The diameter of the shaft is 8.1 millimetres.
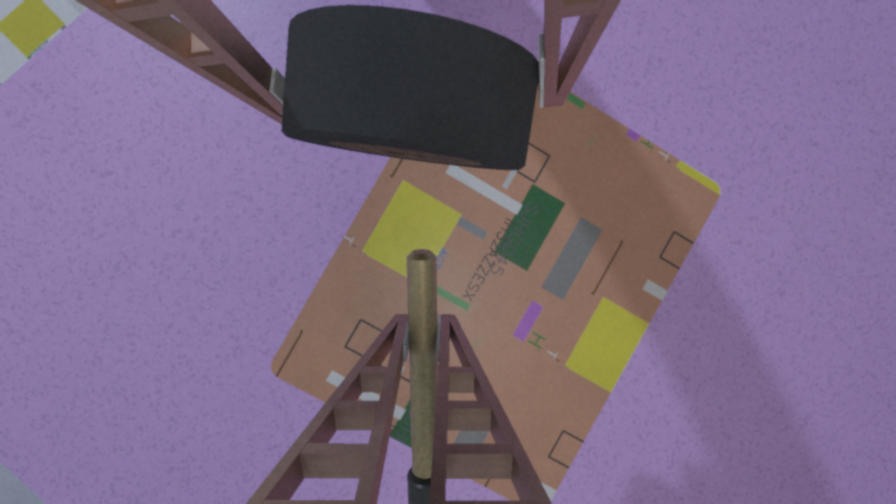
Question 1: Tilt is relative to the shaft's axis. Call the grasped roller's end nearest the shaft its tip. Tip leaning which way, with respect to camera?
Toward the camera.
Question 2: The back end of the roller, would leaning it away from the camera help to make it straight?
No
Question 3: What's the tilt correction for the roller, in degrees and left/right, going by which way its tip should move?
8.0° right
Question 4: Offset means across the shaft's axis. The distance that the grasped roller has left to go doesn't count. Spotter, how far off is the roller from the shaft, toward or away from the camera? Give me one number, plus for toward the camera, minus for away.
+12.7 mm
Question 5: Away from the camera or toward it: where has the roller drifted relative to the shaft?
Toward it
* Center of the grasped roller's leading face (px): (407, 154)
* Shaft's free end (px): (421, 251)
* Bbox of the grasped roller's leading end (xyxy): [281, 133, 524, 170]
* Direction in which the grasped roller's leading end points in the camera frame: [-0.13, 0.98, 0.15]
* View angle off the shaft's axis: 76.8°
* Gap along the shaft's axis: 25.3 mm
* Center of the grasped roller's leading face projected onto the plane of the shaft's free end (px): (410, 263)
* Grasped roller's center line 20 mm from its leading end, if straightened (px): (404, 59)
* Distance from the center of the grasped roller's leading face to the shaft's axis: 13.0 mm
